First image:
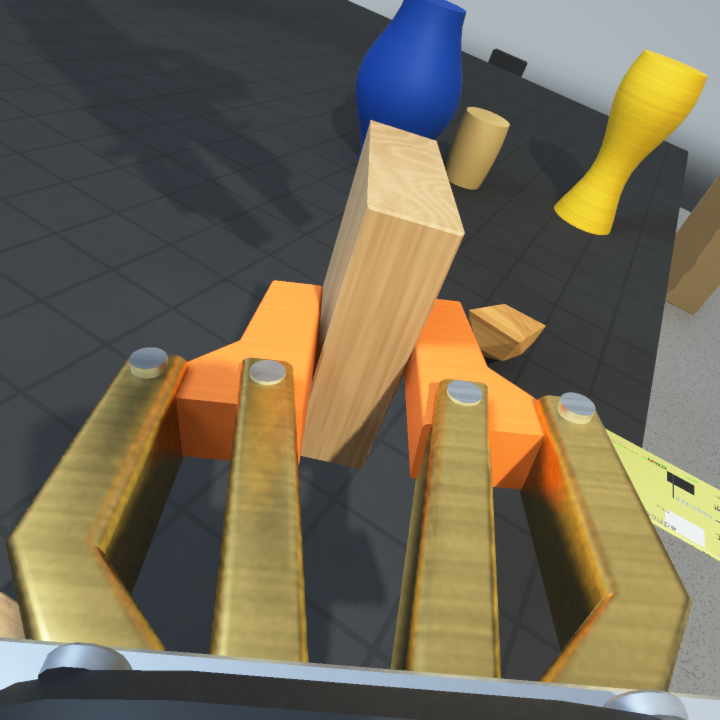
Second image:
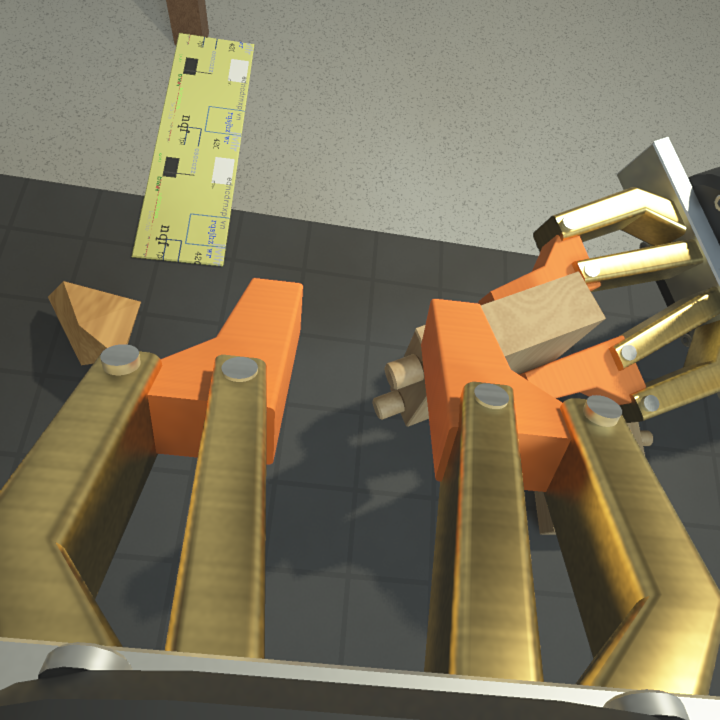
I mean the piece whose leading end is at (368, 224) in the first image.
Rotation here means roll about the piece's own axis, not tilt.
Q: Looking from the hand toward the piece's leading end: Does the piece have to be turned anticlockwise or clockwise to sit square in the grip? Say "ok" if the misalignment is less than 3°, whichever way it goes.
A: Anticlockwise
